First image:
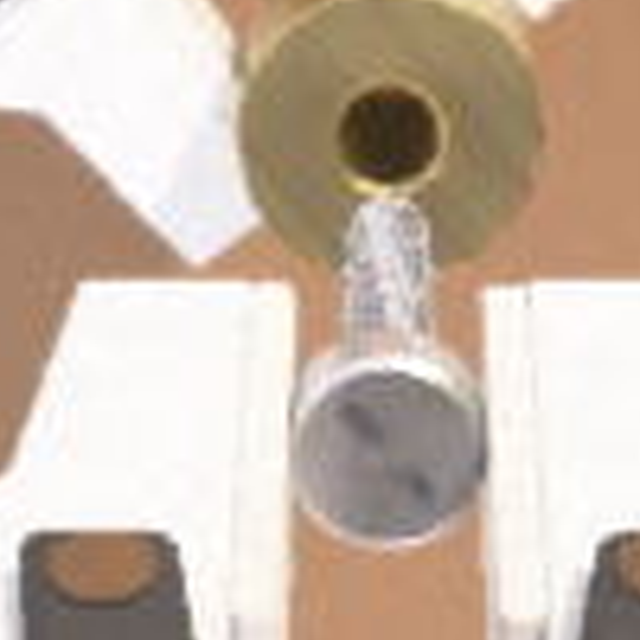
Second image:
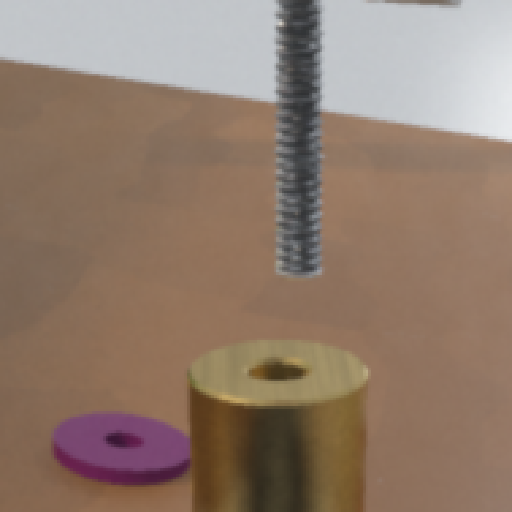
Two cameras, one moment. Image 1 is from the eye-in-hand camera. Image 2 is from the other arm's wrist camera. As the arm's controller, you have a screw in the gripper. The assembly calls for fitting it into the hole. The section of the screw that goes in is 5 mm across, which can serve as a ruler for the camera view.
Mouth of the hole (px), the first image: (388, 138)
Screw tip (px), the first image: (388, 234)
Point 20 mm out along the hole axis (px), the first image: (388, 222)
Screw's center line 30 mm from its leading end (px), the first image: (387, 394)
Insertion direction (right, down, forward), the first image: [0.00, -0.23, 0.97]
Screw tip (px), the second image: (298, 273)
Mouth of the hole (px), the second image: (277, 368)
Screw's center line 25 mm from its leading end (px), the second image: (299, 14)
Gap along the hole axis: 9.3 mm
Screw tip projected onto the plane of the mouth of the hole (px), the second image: (298, 359)
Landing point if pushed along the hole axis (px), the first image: (388, 195)
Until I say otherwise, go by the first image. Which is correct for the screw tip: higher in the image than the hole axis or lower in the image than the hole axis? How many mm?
Lower, 3.6 mm
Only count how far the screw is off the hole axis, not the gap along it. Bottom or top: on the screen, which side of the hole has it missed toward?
bottom
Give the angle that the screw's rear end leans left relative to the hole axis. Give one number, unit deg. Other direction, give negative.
0.0
